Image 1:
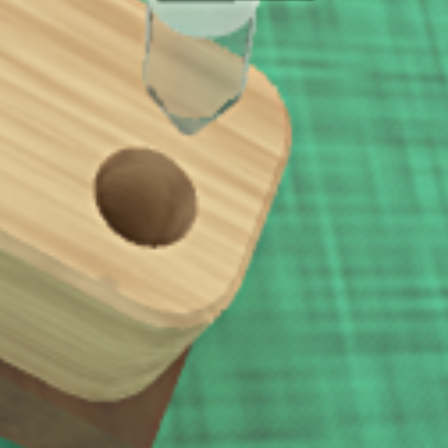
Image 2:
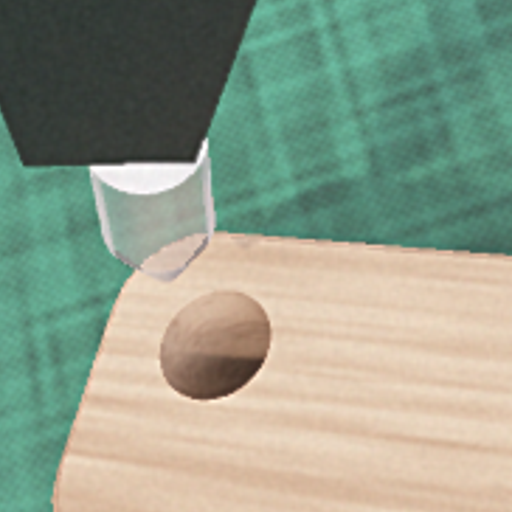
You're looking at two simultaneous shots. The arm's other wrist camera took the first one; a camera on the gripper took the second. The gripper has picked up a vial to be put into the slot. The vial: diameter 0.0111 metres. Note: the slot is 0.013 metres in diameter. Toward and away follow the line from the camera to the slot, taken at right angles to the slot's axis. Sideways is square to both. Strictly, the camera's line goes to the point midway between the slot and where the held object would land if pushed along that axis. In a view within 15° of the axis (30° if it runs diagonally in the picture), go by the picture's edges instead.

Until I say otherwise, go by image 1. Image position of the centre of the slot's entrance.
(146, 196)

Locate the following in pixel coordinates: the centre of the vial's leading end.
(189, 125)

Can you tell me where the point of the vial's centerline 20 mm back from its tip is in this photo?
(200, 18)

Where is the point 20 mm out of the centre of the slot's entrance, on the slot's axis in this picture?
(213, 115)

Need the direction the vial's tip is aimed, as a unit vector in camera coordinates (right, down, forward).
[-0.12, 0.63, 0.76]

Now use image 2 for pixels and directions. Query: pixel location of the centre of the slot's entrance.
(214, 344)

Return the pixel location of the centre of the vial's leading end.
(165, 271)

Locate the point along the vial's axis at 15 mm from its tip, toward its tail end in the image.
(154, 194)

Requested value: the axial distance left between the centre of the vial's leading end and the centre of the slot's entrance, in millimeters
17 mm

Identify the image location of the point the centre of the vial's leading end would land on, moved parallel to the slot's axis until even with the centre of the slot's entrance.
(227, 343)

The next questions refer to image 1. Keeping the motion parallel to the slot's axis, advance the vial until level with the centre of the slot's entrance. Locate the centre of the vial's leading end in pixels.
(134, 192)

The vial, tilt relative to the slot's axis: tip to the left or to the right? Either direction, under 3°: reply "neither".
Right

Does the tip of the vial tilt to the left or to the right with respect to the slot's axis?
Right

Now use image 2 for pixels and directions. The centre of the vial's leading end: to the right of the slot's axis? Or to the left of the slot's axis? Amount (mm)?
Right, 1 mm

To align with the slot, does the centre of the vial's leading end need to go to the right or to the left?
Left
